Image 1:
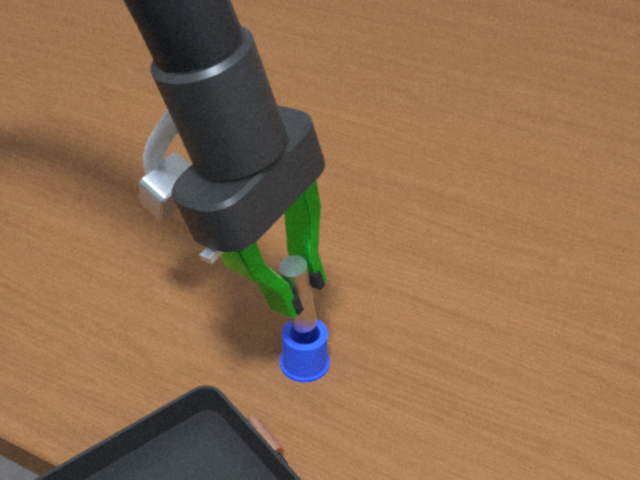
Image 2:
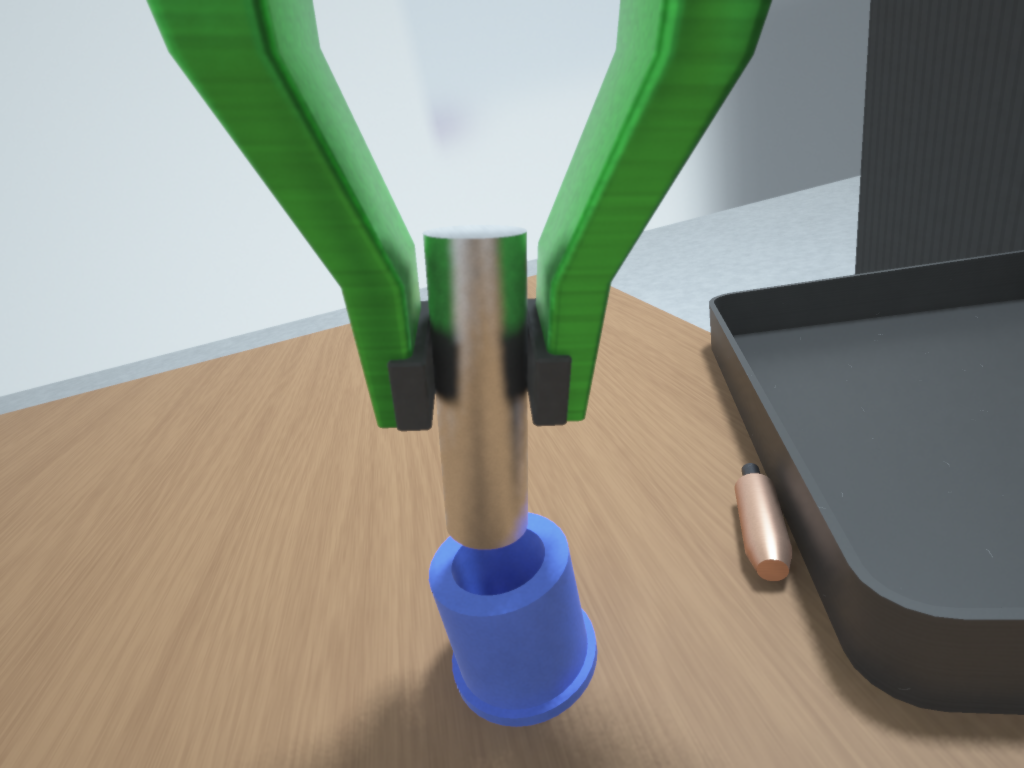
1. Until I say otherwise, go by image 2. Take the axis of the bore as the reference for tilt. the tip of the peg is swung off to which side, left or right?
left
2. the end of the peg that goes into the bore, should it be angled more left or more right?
right
